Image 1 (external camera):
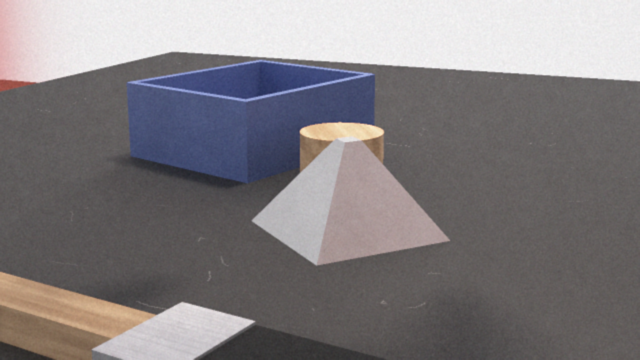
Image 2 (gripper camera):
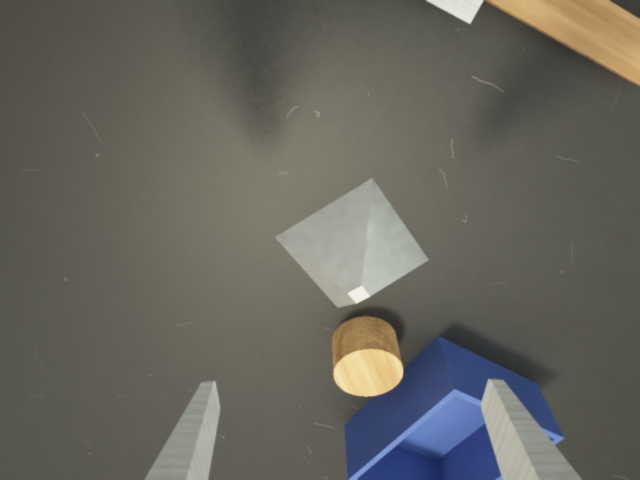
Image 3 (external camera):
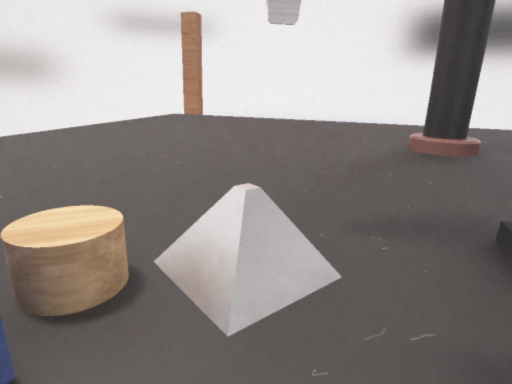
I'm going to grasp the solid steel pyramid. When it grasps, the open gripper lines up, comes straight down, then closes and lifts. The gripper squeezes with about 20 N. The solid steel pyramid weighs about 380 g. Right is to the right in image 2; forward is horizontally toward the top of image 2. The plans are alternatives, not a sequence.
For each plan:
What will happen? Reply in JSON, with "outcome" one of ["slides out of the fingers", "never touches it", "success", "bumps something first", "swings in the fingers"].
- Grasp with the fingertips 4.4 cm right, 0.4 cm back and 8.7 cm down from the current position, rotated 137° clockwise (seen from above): {"outcome": "bumps something first"}
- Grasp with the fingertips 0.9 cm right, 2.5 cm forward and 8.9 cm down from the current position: {"outcome": "never touches it"}
